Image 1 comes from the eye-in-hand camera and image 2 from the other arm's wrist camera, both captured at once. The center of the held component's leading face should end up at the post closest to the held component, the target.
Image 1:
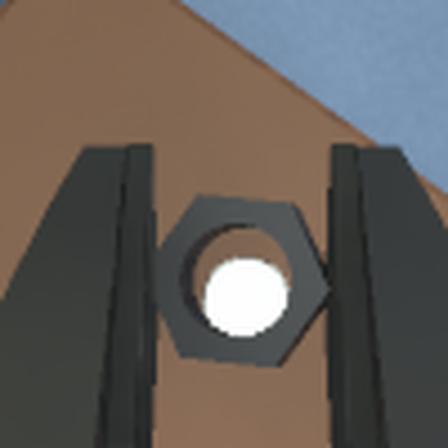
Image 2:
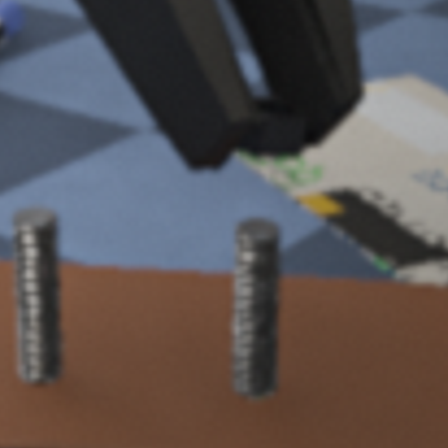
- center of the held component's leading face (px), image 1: [247, 281]
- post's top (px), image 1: [246, 300]
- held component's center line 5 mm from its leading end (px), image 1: [235, 280]
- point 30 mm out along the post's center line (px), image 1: [247, 294]
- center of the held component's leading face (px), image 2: [263, 147]
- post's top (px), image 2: [257, 226]
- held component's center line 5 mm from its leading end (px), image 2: [268, 107]
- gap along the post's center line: 1.1 cm
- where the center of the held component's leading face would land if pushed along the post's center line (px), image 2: [261, 229]
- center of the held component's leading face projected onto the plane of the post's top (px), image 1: [246, 285]
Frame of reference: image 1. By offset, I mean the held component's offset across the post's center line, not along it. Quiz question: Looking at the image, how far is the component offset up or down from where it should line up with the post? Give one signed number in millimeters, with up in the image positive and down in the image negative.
+1 mm
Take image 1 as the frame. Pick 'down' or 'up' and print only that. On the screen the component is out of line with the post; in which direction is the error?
up
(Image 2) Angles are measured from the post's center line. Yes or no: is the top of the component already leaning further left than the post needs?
no
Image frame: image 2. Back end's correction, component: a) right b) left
b
